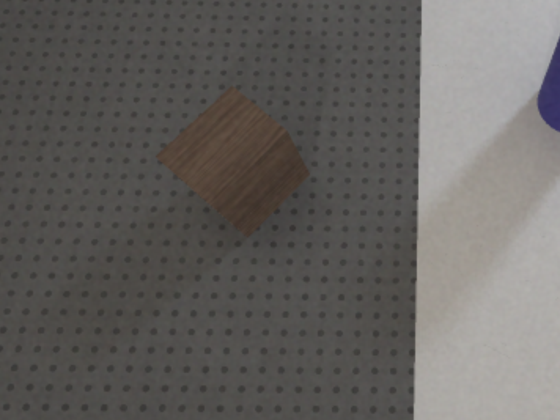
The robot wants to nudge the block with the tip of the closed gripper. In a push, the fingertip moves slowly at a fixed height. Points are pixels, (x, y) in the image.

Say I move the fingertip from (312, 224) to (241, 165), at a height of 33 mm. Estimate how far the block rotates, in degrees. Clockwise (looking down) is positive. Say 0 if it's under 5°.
0
